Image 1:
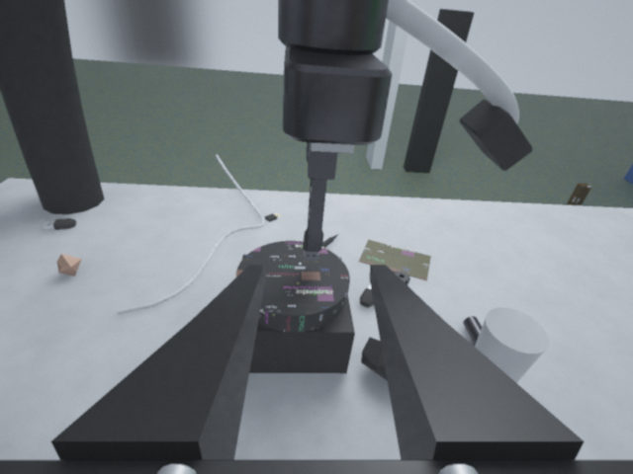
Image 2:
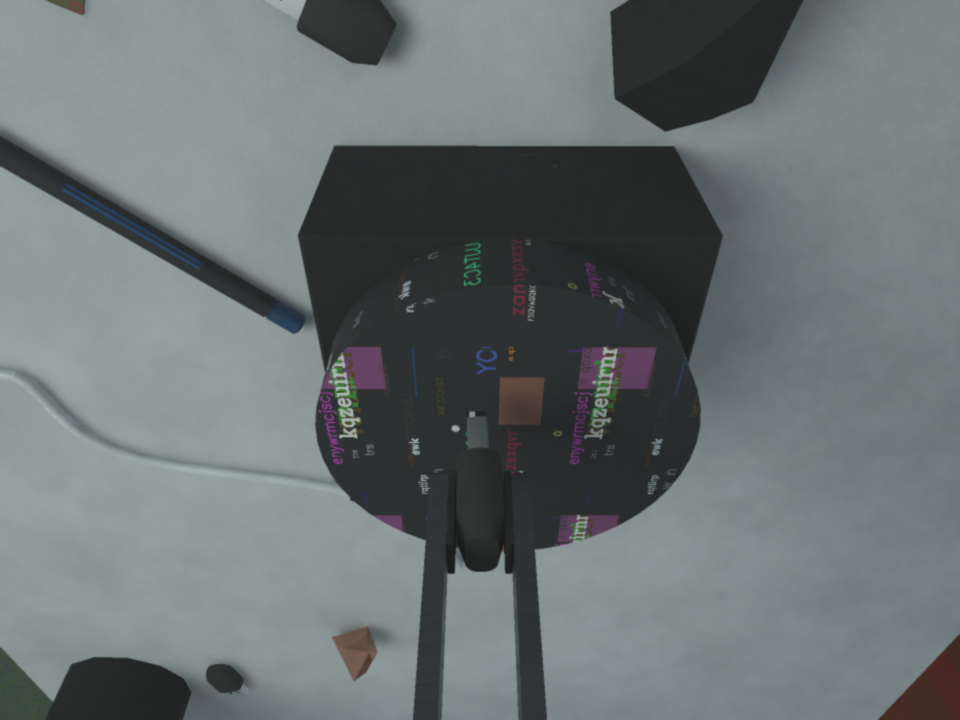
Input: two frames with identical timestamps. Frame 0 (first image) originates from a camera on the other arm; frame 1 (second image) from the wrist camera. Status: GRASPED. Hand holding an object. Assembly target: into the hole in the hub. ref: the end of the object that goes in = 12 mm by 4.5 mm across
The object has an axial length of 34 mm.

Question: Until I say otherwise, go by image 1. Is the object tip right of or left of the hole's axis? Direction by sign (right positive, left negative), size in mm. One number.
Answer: 8.5

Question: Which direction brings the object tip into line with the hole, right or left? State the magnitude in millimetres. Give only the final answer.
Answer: left, 8.5 mm

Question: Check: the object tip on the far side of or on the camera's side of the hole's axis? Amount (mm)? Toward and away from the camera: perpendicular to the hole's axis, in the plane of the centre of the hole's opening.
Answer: far side, 0.2 mm

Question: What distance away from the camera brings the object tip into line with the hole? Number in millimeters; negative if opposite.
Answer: -0.2

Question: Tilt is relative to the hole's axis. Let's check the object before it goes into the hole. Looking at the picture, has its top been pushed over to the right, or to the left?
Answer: Right
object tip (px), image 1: (310, 259)
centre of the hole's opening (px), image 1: (300, 267)
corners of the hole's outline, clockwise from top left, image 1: (293, 265), (306, 266), (306, 269), (293, 269)
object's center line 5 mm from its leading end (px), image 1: (311, 254)
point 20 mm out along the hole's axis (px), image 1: (301, 249)
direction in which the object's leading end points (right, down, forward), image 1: [-0.13, 0.80, 0.58]
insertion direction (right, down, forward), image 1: [-0.08, 0.82, 0.56]
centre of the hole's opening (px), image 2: (475, 427)
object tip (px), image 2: (477, 434)
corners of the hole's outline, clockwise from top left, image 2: (466, 410), (485, 410), (484, 443), (466, 443)
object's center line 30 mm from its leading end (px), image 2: (481, 539)
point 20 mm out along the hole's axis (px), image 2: (475, 489)
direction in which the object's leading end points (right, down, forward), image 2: [-0.03, -0.62, 0.79]
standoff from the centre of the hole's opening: 10.4 mm
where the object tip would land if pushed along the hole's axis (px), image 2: (477, 403)
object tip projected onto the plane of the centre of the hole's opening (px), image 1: (309, 268)

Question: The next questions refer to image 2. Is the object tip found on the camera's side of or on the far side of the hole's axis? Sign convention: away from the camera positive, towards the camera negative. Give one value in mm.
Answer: -8.5
